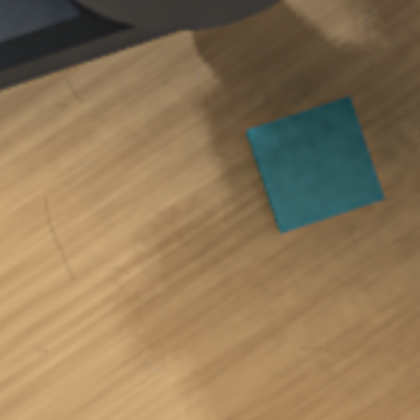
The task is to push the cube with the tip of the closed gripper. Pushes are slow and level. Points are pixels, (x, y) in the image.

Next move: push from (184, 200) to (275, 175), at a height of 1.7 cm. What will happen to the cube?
It slides along with almost no turn.
